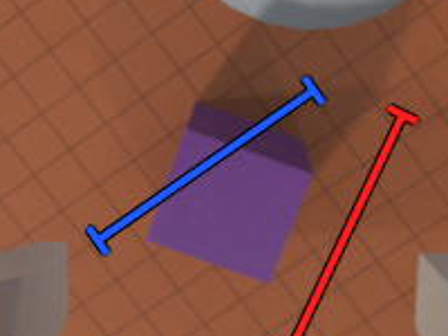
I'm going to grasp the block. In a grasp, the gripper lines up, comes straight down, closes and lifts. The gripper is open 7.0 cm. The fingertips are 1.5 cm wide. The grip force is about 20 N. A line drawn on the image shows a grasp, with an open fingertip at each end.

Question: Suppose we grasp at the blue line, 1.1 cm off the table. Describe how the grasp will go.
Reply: It's held firmly, and lifts cleanly.
